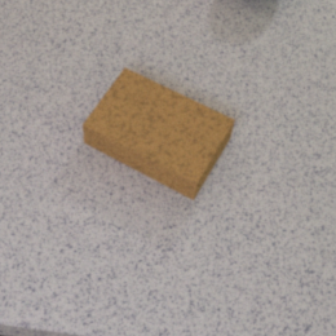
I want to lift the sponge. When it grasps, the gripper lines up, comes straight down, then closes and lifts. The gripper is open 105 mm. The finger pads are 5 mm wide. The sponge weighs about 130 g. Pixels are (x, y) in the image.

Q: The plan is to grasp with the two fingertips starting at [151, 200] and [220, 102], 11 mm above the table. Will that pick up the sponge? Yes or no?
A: Yes
